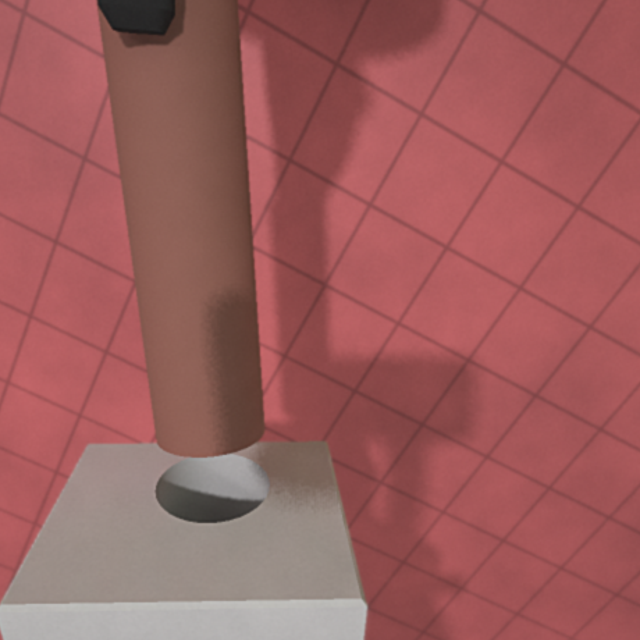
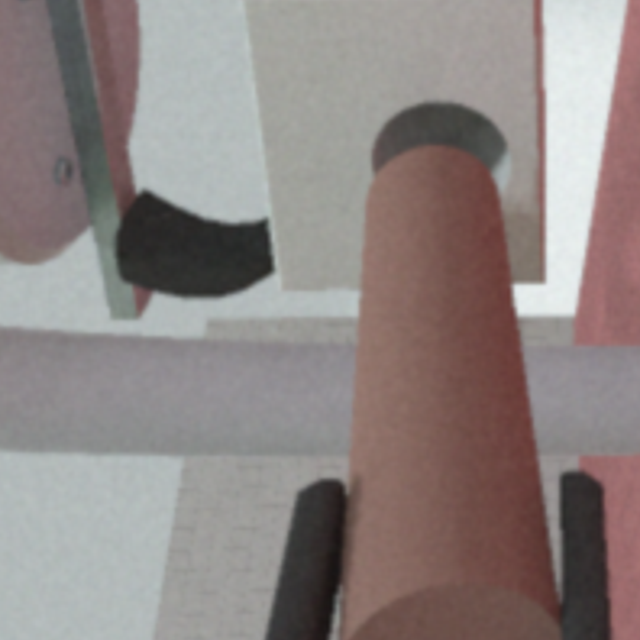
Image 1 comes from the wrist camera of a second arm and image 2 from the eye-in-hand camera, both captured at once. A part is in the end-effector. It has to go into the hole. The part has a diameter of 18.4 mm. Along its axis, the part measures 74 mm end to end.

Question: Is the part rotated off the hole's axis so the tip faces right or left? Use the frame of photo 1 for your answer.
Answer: Right
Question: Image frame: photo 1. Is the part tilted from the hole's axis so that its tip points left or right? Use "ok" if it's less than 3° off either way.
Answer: ok
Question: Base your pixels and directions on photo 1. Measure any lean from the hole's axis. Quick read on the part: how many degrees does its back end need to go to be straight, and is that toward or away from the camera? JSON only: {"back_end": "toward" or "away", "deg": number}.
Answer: {"back_end": "toward", "deg": 7}
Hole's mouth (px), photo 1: (213, 484)
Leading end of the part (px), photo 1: (211, 432)
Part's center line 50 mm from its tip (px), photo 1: (178, 105)
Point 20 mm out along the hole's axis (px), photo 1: (207, 383)
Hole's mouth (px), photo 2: (441, 162)
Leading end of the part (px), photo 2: (433, 205)
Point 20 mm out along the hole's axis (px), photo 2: (428, 242)
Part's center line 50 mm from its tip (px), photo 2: (444, 462)
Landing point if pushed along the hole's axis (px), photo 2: (440, 163)
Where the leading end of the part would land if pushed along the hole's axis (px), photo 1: (213, 485)
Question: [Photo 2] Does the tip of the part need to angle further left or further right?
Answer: Further right
